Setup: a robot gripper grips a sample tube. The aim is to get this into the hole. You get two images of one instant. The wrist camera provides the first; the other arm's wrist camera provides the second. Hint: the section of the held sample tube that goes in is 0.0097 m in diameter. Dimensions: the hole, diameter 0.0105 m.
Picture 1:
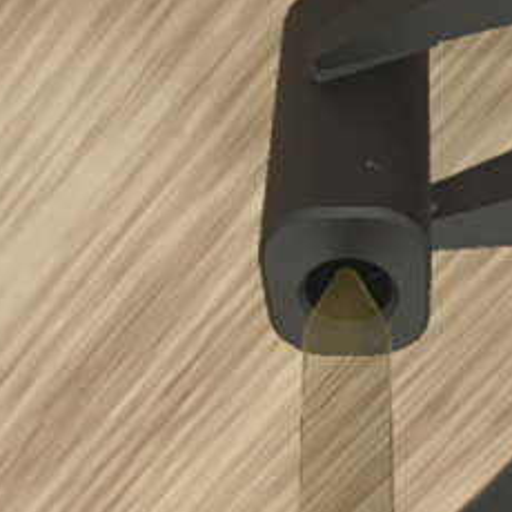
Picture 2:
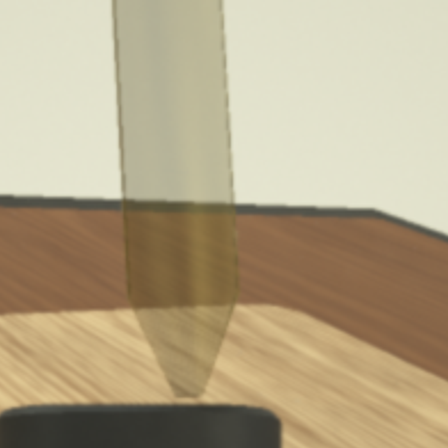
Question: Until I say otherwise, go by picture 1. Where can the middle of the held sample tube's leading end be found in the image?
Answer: (346, 275)
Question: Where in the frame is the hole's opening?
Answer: (348, 296)
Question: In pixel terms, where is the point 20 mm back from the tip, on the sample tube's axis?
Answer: (346, 417)
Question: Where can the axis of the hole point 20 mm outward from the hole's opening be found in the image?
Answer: (342, 428)
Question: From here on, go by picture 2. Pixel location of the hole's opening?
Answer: (129, 417)
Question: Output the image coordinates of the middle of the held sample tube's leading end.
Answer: (188, 396)
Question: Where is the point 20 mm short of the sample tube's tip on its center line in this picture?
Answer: (176, 167)
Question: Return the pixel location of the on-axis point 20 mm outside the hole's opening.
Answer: (129, 190)
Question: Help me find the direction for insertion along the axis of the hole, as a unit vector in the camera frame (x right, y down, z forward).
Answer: [0.00, 1.00, -0.08]
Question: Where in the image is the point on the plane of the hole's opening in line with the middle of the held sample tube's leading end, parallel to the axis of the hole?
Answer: (189, 417)
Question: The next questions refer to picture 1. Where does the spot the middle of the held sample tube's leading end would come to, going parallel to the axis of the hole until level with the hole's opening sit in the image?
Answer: (347, 264)
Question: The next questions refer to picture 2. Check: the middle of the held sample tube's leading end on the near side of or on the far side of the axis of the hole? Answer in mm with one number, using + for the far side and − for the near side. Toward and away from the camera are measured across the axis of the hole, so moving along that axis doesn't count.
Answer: -0.1
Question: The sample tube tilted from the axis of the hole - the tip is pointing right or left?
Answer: Right
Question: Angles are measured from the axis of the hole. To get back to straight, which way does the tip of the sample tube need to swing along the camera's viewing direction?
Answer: Toward the camera
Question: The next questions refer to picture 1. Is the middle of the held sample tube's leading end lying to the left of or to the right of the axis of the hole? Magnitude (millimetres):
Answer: 0.3 mm left
